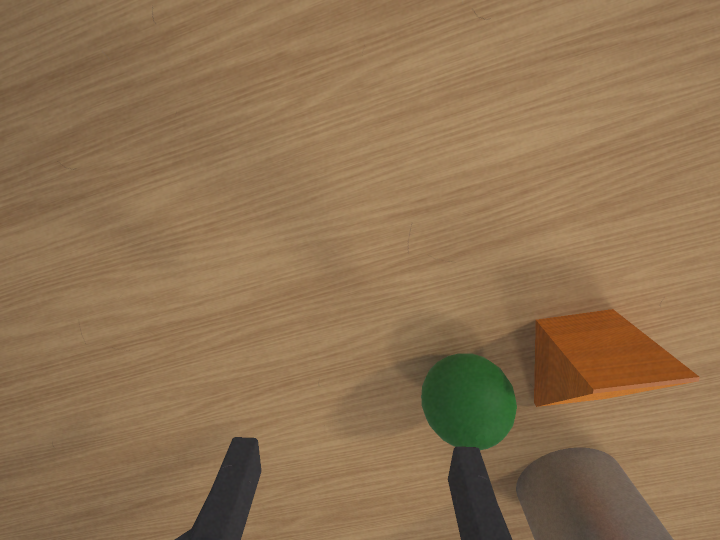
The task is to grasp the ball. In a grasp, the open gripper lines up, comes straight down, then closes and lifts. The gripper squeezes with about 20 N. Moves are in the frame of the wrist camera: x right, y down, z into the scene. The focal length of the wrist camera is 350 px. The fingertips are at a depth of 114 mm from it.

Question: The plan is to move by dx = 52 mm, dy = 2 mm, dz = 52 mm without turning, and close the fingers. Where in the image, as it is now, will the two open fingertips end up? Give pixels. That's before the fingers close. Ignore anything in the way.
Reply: [401, 400] and [532, 406]

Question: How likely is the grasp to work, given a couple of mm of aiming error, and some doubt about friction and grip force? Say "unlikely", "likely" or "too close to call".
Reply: likely

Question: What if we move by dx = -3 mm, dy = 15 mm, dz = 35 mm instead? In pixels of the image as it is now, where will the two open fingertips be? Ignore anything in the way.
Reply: [276, 445] and [422, 452]

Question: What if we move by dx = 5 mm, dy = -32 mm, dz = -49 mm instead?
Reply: [214, 420] and [547, 434]
